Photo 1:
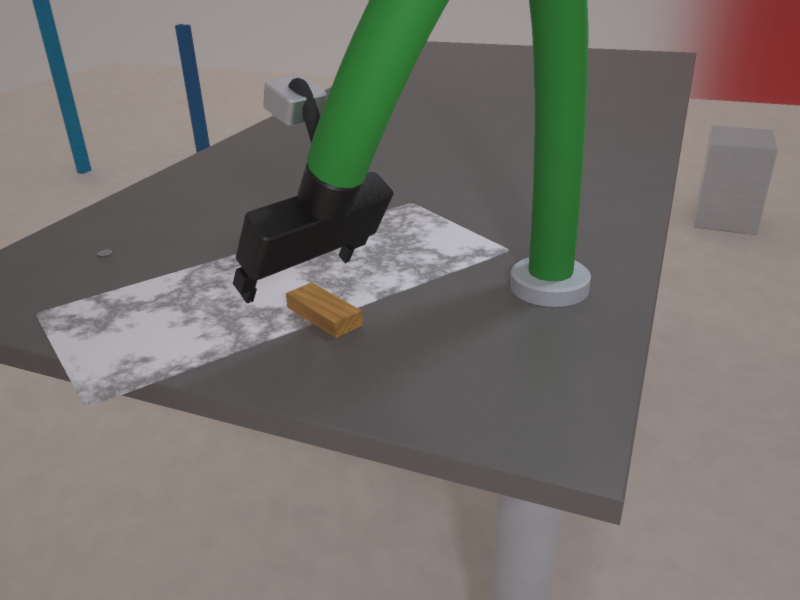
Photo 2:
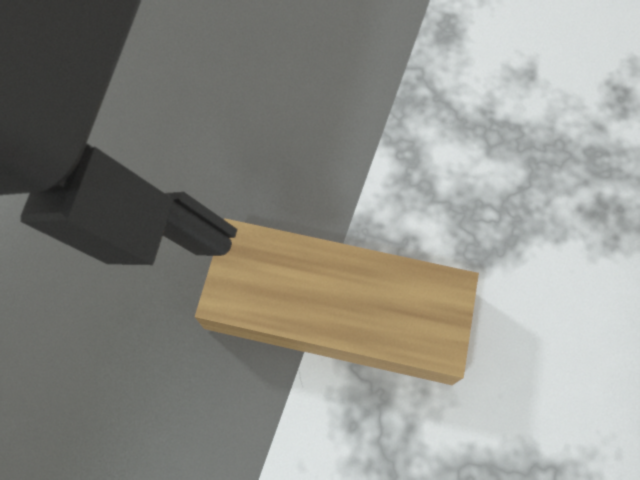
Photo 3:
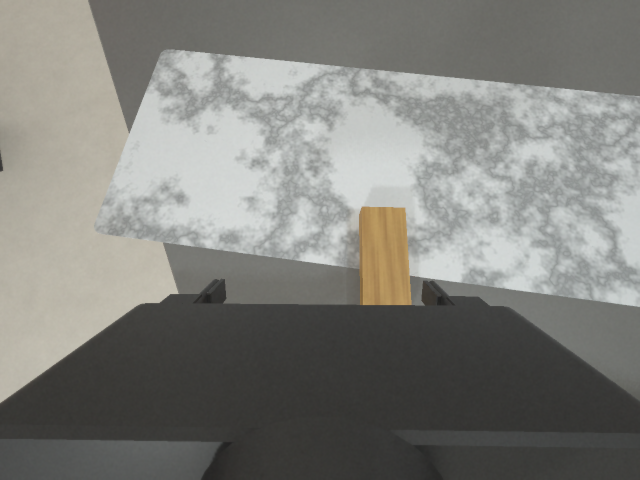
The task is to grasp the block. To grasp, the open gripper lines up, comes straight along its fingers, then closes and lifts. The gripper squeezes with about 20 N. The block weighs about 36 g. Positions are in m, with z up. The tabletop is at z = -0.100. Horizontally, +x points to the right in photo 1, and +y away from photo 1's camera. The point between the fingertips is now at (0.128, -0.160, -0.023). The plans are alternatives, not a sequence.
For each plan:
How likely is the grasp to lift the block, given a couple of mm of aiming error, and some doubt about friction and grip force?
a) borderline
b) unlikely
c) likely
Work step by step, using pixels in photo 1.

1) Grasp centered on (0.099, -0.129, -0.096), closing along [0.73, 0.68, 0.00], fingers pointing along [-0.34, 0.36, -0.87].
Open fingertips: (236, 345) and (321, 307)
Their height above the table: 0.004 m
Way in: a finger hits the block at (329, 300).
Answer: b

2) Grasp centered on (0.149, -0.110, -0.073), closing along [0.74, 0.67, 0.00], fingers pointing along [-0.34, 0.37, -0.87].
Open fingertips: (285, 315) and (367, 280)
Their height above the table: 0.027 m
Way in: clear.
Between the pads: nothing. They close 0.006 m short of it.
Answer: b

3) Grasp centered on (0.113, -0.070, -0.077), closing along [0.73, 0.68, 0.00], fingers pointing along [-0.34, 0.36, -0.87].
Open fingertips: (257, 300) and (337, 267)
Their height above the table: 0.023 m
Way in: clear.
Between the pads: nothing. They close 0.002 m short of it.
Answer: b
